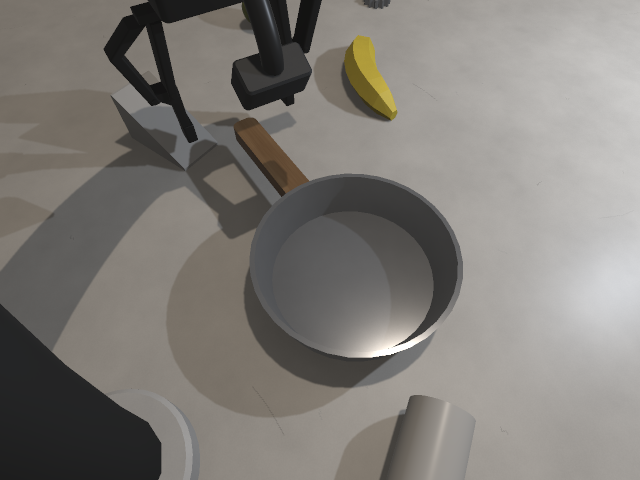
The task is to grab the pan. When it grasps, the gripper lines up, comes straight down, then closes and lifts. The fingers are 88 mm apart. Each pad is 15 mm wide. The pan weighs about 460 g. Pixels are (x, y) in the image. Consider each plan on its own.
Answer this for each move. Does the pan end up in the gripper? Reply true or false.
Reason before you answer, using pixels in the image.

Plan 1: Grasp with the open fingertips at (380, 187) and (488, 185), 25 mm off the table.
Way in: a finger hits the pan at (381, 178).
Answer: false

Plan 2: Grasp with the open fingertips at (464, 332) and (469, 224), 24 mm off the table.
Way in: clear.
The fingers overlap it by 14 mm from their tips.
They only catch its edge, so the first finger pushes it aside.
Answer: false
